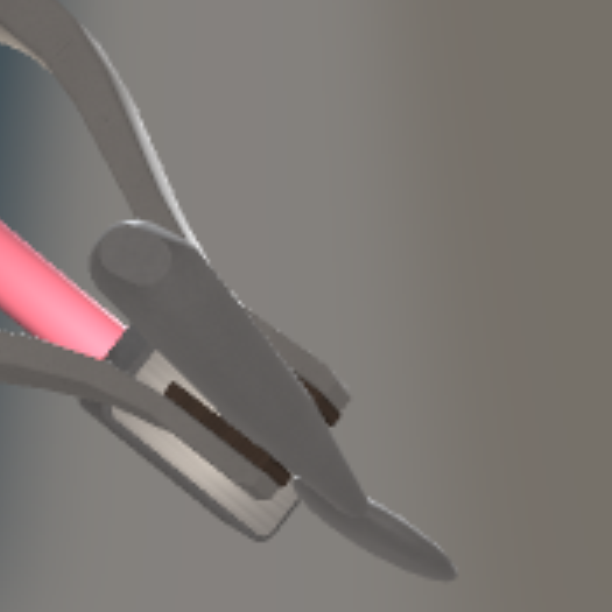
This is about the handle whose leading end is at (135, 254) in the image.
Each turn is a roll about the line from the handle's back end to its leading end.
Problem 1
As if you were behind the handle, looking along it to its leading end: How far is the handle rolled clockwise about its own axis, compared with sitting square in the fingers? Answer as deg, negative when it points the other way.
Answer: 10
